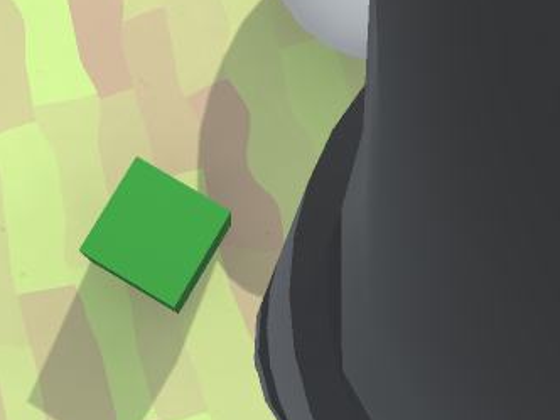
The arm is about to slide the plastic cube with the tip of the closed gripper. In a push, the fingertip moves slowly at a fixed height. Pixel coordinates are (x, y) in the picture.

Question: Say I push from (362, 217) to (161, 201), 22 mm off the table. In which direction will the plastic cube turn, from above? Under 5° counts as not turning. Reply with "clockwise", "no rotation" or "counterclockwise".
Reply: counterclockwise
